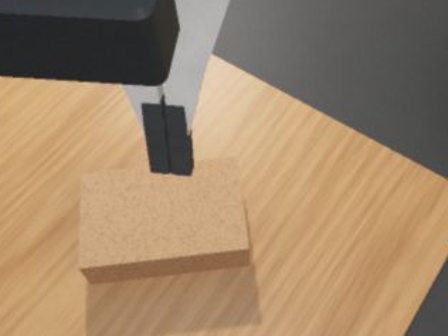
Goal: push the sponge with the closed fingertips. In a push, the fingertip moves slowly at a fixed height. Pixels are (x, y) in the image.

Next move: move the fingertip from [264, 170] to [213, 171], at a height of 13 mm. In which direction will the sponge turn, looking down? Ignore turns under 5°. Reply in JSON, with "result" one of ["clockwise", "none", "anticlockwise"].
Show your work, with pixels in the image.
In the image, it goes mostly left.
The center of mass is at [165, 219].
The push's line passes above the center of mass.
Pushing left, above the center of mass, turns it counterclockwise.
Answer: {"result": "anticlockwise"}
